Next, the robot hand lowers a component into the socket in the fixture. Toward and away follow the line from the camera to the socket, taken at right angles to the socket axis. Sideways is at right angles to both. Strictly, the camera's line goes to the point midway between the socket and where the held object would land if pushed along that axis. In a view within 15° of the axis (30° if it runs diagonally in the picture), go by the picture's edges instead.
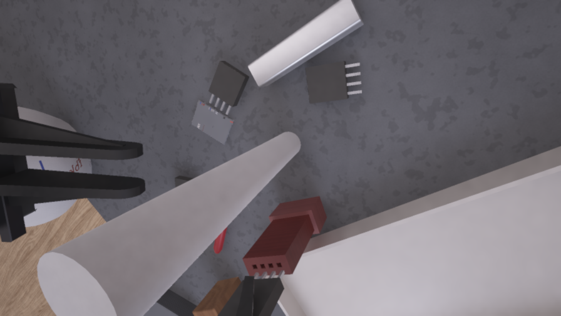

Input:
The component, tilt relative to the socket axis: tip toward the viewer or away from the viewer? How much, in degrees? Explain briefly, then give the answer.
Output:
Tip at (269, 272)
10 mm back along its center line: (261, 286)
If it were straight, that would be at (261, 286)
The difference has a component of 0.0 px toward the viewer
At about 1.48 px/mm, that's 0.0 / 1.48 = 0.0 mm
Its rear end leans asin(0.0 / 10) = 0° that way
=> 0°

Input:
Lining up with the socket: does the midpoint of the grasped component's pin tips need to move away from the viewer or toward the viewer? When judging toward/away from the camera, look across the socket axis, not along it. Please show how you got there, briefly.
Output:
Tip at (269, 272), socket at (266, 266)
Gap along the axis ≈ 5.1 mm
Pushed straight in, it lands at (273, 266)
Its miss has a component of 4.3 px toward the viewer
Scale that way ≈ 1.41 px/mm
Offset = 4.3 / 1.41 = 3.0 mm
=> Away

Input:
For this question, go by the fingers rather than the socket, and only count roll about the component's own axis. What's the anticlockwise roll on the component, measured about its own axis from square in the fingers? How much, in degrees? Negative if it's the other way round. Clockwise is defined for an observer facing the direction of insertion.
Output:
23
